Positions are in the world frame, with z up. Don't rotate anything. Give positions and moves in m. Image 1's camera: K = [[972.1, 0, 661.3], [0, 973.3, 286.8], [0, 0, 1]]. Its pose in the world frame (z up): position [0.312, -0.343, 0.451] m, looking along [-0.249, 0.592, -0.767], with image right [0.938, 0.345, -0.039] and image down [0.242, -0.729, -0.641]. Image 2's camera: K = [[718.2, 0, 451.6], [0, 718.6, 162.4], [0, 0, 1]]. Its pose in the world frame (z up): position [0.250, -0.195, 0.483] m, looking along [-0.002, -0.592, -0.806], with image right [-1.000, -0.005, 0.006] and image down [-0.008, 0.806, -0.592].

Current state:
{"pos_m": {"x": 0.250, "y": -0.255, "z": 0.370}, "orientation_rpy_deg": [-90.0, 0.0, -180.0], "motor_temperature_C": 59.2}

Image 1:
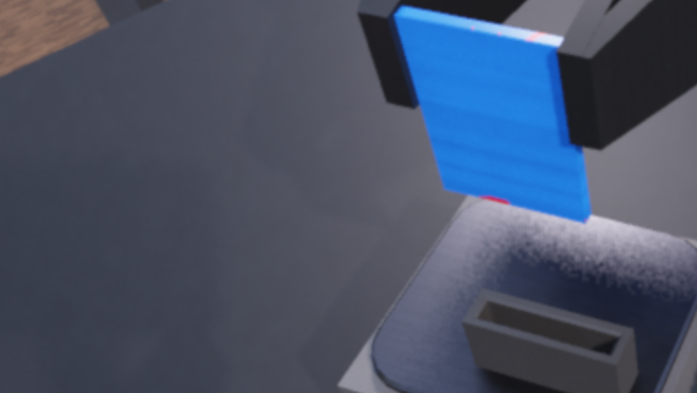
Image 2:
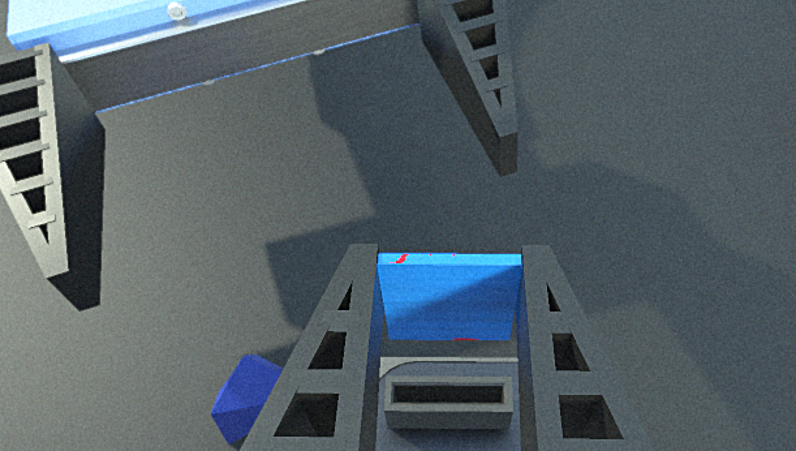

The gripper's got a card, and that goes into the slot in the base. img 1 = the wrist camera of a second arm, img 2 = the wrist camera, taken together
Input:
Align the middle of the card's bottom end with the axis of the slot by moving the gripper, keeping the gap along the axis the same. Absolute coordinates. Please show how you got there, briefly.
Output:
Now at {"x": 0.250, "y": -0.255, "z": 0.370}
Move by {"x": 0.000, "y": 0.001, "z": 0.000}
x: 0.250 + 0.000 = 0.250
y: -0.255 + 0.001 = -0.254
z: 0.370 + 0.000 = 0.370
Final answer: {"x": 0.250, "y": -0.254, "z": 0.370}

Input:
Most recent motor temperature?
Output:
59.2 C
